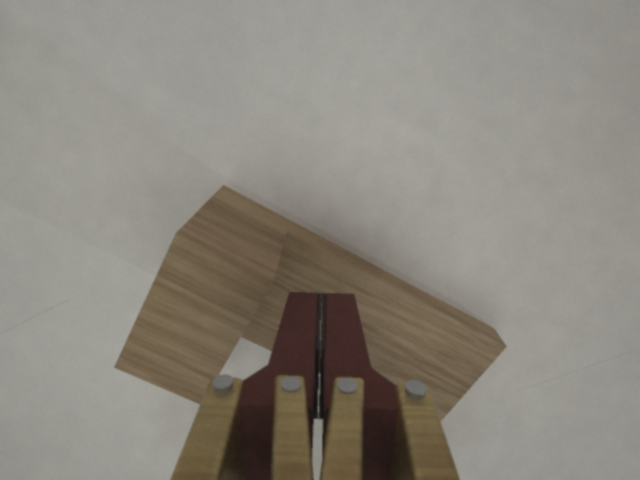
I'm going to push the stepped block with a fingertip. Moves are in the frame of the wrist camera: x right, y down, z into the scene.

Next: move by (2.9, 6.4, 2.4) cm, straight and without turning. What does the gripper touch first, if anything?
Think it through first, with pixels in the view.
Path of the gripper's tip: (320, 323) to (394, 470)
Height above the table: 4.0 cm to 4.0 cm
Nothing is in the way.
Answer: Nothing
